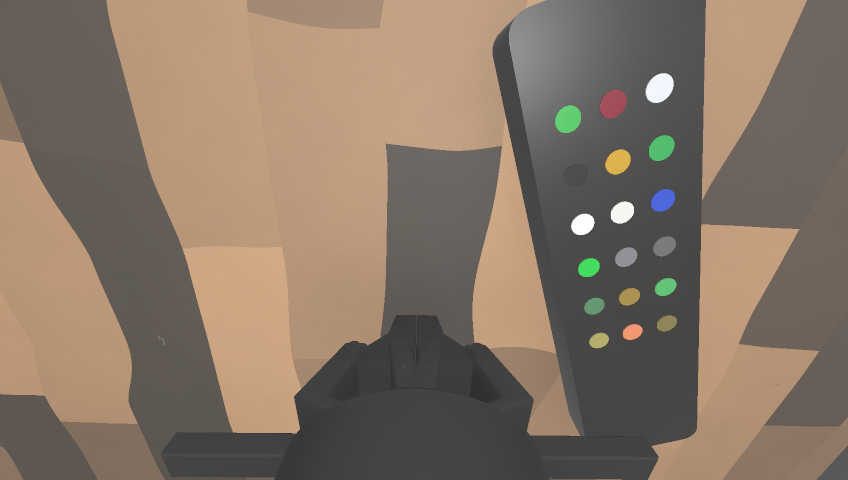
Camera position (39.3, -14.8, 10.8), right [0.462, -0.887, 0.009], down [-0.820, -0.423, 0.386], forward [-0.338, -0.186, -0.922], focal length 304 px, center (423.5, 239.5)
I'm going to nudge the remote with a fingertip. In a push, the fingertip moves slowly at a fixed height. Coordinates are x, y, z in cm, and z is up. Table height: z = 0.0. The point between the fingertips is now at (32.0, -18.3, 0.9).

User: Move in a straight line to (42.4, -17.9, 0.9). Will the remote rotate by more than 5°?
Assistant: Yes
